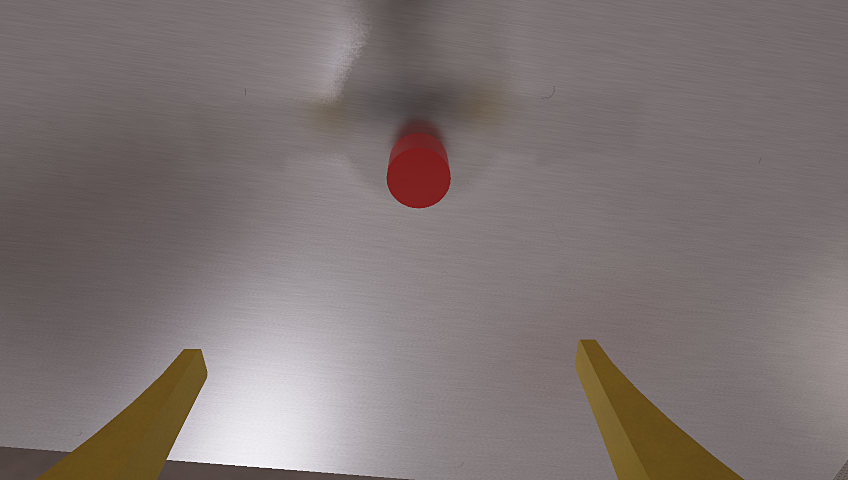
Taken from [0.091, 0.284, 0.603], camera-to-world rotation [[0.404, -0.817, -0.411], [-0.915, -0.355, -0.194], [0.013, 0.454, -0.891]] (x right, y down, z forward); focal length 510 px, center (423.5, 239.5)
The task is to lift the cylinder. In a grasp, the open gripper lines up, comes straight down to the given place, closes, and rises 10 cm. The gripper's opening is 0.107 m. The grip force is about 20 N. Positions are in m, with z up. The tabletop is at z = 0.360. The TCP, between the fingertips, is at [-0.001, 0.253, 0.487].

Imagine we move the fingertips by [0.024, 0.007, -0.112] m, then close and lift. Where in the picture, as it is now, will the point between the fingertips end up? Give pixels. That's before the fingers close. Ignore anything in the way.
[407, 154]

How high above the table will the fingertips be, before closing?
0.016 m

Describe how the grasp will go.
It's held firmly, and lifts cleanly.

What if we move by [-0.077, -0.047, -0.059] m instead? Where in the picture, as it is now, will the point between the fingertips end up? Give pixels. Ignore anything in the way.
[427, 422]

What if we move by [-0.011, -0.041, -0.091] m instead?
[470, 273]
